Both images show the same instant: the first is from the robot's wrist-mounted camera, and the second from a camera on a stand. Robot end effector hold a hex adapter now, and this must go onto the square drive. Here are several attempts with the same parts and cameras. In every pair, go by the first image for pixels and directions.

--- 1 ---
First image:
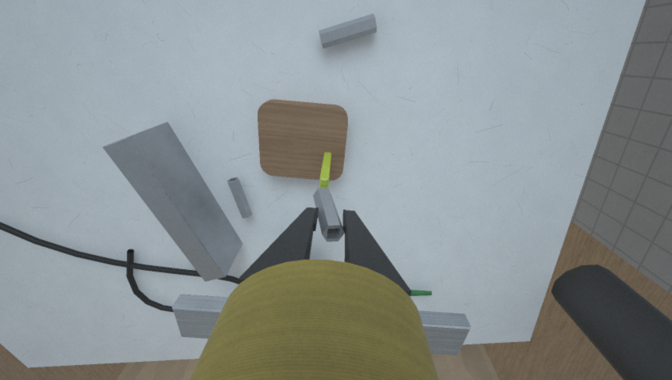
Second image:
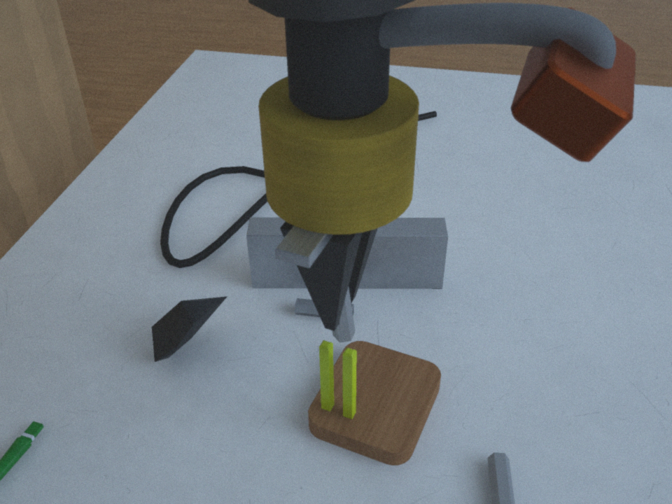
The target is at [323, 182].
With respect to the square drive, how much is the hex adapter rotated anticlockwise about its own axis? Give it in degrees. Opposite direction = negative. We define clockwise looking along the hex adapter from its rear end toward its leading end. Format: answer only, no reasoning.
0.5
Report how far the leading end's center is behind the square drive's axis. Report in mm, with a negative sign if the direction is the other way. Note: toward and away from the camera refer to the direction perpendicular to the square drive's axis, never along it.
3.3
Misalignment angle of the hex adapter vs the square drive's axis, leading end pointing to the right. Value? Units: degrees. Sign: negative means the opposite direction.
-12.1
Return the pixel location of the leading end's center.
[322, 195]
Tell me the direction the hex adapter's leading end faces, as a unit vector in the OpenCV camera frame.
[-0.19, -0.48, 0.86]

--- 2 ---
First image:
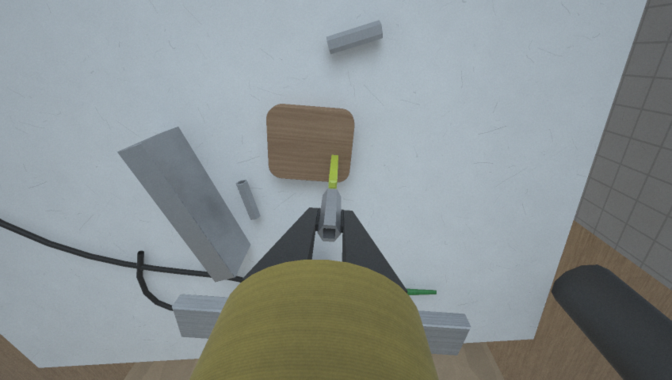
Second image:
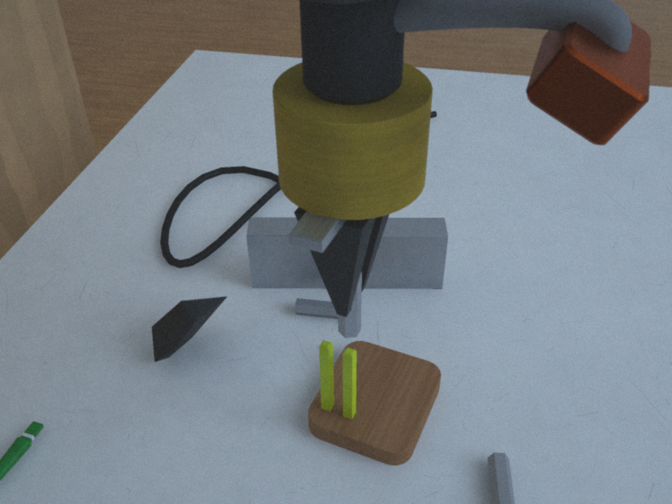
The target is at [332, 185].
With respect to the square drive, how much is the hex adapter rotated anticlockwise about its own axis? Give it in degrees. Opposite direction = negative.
0.0
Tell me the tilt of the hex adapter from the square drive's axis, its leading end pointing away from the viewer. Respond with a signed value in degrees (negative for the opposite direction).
0.0
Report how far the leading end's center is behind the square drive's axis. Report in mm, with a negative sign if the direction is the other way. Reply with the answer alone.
0.0
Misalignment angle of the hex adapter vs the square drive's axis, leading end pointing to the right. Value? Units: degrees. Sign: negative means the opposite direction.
0.0
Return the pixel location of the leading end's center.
[331, 195]
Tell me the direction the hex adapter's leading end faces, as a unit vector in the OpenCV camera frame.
[0.02, -0.46, 0.89]

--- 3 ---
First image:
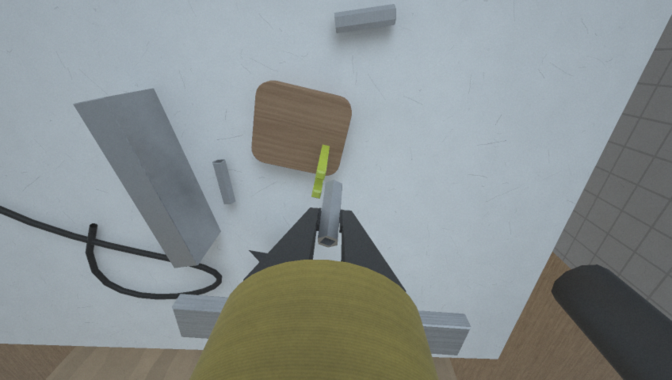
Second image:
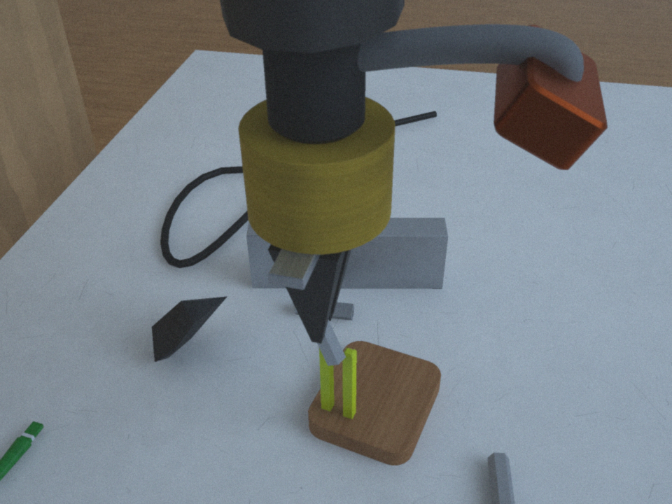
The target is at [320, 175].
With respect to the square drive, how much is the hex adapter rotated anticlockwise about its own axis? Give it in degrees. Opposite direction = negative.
-18.0
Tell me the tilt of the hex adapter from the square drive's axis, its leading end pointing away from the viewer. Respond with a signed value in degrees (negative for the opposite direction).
-20.8
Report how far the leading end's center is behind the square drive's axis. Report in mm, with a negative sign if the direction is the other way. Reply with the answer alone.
5.1
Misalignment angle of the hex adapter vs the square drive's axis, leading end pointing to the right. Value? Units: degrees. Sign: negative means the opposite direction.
0.8
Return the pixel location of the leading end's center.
[334, 186]
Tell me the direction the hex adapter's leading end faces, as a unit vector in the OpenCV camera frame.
[0.08, -0.74, 0.67]
